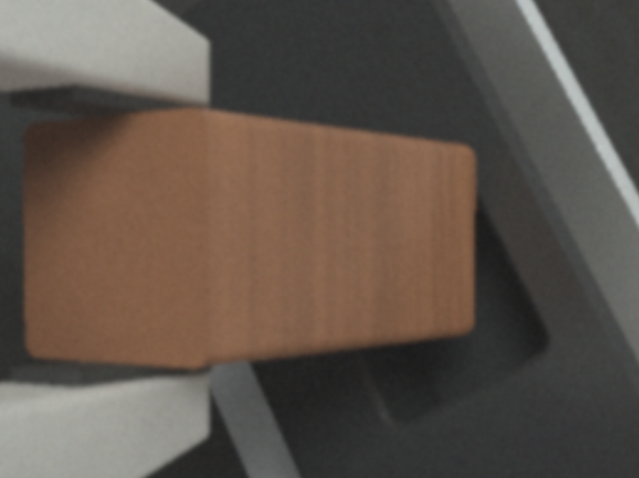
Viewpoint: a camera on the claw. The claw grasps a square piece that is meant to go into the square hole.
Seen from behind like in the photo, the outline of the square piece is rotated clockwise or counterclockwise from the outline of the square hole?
clockwise

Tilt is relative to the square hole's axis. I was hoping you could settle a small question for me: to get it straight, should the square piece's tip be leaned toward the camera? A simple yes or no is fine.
No

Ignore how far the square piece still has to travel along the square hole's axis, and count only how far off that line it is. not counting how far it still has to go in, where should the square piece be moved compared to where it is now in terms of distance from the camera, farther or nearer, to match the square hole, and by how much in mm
nearer, 3.6 mm

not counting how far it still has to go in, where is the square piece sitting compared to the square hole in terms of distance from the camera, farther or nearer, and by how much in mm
farther, 3.6 mm

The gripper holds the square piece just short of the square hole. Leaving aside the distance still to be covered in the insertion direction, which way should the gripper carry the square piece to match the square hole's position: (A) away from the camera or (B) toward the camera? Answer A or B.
B

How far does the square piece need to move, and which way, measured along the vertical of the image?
8.0 mm toward the bottom
